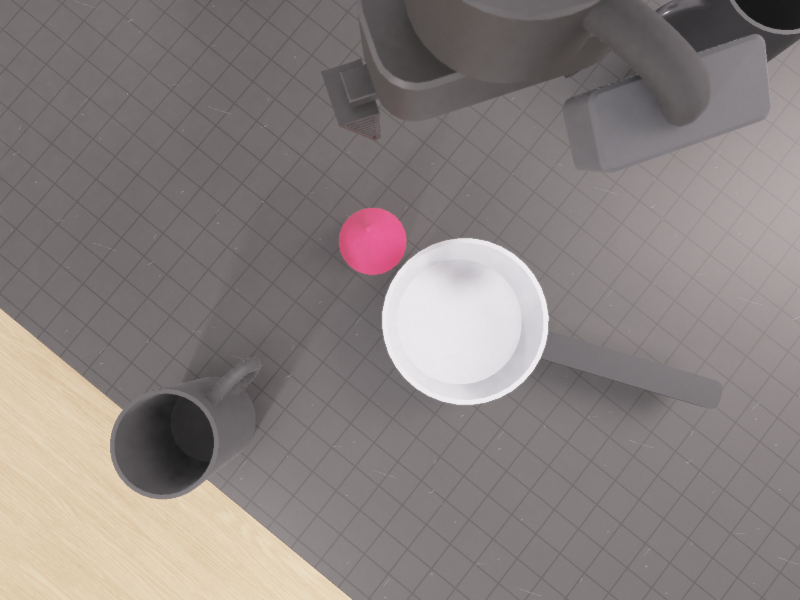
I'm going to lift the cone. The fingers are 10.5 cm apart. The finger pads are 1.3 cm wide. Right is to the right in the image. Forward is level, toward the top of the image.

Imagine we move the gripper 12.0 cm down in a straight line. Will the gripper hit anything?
No
